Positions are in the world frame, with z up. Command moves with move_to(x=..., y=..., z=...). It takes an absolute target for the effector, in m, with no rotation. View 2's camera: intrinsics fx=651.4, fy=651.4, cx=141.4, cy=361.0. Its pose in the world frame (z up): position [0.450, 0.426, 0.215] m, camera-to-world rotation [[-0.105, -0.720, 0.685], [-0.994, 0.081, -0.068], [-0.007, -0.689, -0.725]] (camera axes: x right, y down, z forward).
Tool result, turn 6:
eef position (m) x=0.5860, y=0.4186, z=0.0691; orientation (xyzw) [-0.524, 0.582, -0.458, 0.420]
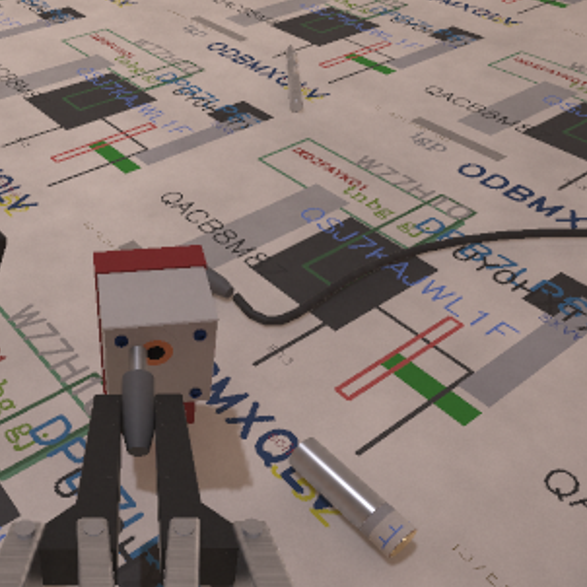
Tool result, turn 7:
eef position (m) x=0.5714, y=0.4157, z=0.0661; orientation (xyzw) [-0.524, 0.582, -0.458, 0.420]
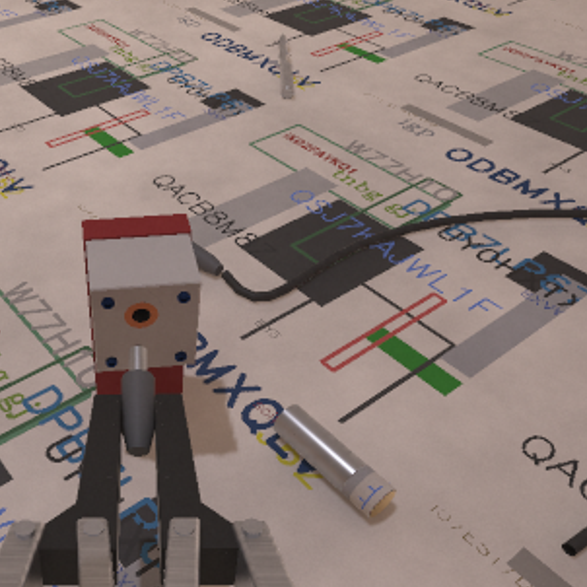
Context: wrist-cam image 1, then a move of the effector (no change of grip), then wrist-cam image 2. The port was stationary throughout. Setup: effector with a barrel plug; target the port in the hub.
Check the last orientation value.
[-0.524, 0.582, -0.458, 0.420]
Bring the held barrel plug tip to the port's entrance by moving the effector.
move_to(x=0.5865, y=0.4131, z=0.0660)
